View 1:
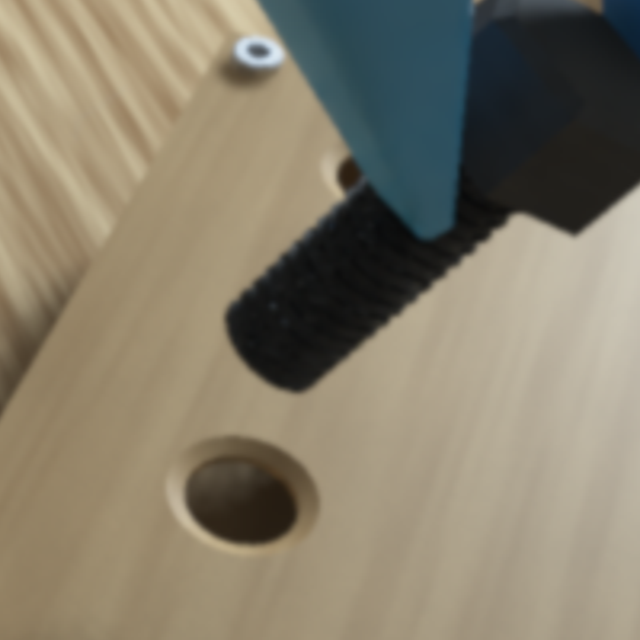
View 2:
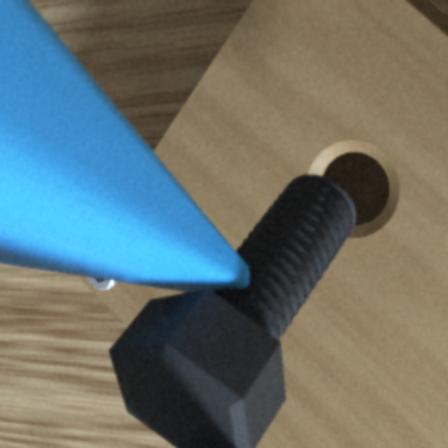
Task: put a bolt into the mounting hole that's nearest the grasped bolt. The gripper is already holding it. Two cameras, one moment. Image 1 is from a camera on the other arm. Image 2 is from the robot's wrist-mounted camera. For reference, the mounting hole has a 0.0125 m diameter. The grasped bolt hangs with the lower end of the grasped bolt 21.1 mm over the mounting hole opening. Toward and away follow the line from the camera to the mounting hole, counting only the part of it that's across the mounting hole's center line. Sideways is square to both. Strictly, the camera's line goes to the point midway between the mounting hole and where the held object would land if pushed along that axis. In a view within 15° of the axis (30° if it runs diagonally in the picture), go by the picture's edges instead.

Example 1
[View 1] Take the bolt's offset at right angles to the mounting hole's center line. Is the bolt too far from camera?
Yes
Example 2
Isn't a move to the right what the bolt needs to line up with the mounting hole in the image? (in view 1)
Yes
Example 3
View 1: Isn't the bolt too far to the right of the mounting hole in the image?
No
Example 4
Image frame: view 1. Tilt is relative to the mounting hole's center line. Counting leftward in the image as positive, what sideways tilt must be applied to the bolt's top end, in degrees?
27°
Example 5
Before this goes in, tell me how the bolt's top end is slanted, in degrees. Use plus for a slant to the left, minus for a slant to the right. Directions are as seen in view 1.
-27°
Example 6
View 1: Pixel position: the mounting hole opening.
(243, 493)
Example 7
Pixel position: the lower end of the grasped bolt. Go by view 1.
(268, 347)
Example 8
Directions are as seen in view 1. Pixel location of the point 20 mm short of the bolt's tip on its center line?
(410, 221)
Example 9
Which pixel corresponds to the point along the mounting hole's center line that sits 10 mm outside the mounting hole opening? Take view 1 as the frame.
(260, 434)
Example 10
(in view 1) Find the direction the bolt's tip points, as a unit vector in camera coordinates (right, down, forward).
[-0.50, 0.56, 0.66]
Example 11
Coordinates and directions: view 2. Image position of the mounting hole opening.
(351, 190)
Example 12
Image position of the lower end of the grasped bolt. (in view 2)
(321, 205)
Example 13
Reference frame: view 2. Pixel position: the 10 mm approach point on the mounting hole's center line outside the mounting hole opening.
(332, 198)
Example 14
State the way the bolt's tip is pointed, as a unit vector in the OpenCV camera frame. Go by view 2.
[0.49, -0.68, 0.54]
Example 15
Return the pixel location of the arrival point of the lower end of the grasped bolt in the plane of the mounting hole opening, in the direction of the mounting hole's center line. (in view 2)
(363, 187)
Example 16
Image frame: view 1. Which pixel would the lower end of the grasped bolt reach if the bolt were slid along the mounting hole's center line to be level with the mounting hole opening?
(231, 480)
